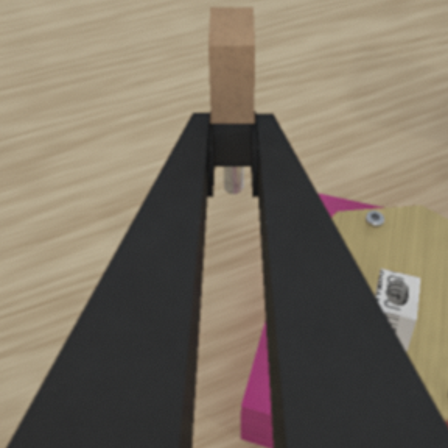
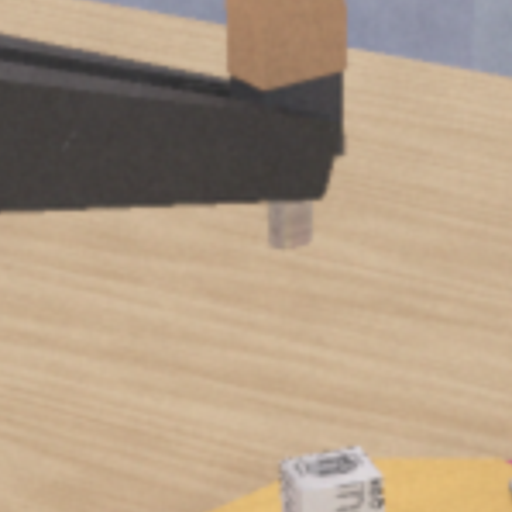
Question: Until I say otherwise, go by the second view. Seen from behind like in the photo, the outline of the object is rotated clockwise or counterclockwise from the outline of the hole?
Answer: counterclockwise
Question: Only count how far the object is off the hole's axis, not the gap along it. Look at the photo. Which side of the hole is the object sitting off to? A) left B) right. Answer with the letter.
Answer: A
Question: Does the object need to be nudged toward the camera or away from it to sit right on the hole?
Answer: Toward it
